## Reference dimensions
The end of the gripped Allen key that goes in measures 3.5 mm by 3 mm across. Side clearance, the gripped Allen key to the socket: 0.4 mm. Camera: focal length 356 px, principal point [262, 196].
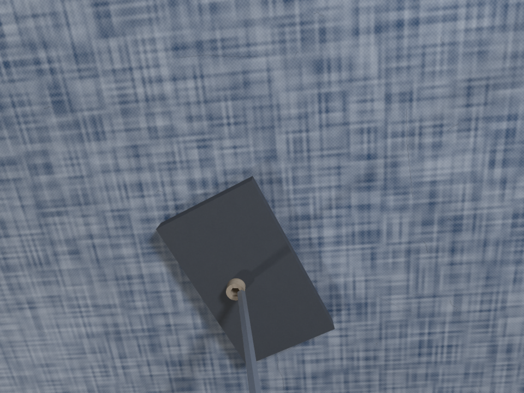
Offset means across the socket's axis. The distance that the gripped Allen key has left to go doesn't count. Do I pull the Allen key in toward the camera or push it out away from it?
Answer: Push it out away from the camera, 1 mm.
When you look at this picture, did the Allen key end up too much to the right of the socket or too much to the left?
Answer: right
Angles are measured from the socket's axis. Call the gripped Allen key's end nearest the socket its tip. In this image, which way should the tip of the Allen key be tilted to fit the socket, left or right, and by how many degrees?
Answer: Right, 10 degrees
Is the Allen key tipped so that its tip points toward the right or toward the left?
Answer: Its tip points toward the left.
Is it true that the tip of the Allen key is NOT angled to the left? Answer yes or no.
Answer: no
